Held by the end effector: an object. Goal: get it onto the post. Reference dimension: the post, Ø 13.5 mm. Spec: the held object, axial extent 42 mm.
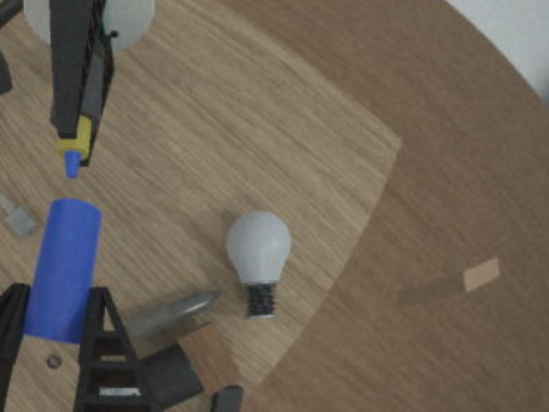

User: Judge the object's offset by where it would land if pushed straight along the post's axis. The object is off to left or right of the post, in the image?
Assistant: Right
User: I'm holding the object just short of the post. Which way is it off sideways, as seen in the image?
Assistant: Right.
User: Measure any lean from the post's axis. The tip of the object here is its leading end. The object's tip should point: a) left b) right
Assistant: a
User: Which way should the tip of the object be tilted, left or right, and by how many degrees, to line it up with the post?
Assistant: Left, 9 degrees
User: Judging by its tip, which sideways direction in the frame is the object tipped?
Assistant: Right
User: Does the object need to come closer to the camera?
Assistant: No.
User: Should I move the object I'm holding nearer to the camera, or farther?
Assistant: I should move it farther.
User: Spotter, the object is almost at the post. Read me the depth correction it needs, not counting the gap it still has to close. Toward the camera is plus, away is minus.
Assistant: -12.0 mm
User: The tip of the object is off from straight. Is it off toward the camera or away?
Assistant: away
